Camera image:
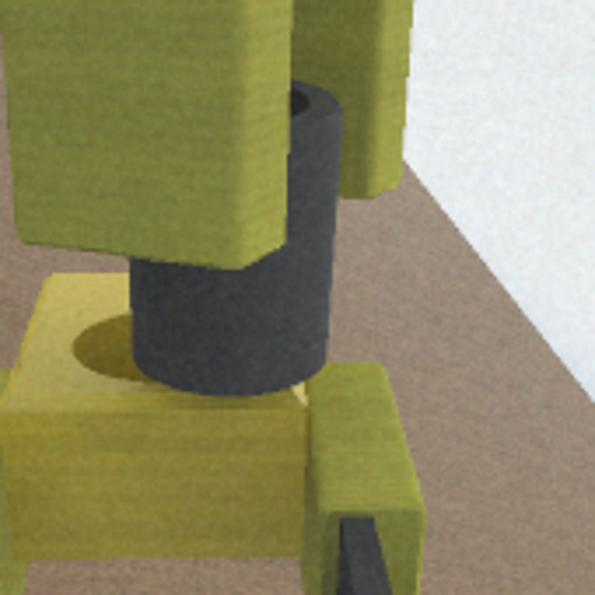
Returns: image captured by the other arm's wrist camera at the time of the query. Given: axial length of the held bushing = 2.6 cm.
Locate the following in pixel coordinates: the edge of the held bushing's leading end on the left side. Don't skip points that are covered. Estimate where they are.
[132, 350]

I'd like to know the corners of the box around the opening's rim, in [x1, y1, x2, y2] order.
[71, 309, 260, 382]

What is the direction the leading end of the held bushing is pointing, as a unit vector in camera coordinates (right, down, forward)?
[0.00, 0.81, 0.59]

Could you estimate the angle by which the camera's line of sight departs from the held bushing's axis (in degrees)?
64

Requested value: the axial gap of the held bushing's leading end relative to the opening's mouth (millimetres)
2

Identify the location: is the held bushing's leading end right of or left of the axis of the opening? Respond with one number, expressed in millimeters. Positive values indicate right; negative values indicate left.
7

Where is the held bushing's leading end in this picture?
[229, 350]

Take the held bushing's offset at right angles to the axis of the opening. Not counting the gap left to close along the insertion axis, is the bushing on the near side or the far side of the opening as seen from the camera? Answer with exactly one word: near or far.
near

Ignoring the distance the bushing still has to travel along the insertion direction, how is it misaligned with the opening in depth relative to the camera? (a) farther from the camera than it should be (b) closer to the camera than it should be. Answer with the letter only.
b

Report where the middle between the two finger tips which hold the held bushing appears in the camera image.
[226, 210]

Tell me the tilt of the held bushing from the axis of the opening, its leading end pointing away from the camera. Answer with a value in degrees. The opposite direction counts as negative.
4

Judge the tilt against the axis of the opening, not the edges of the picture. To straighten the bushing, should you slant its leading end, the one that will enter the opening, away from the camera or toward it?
toward

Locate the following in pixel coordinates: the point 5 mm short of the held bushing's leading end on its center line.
[230, 306]

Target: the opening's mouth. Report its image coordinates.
[166, 343]

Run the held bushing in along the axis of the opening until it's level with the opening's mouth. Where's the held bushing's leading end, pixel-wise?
[229, 370]

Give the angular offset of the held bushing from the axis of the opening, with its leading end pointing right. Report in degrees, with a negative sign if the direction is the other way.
-1
